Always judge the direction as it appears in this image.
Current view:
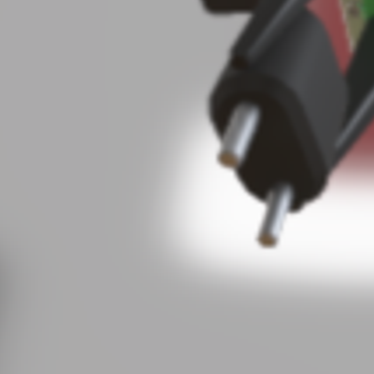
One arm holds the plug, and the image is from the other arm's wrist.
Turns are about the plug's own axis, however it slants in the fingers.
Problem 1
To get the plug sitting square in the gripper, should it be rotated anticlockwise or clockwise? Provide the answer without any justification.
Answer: Clockwise
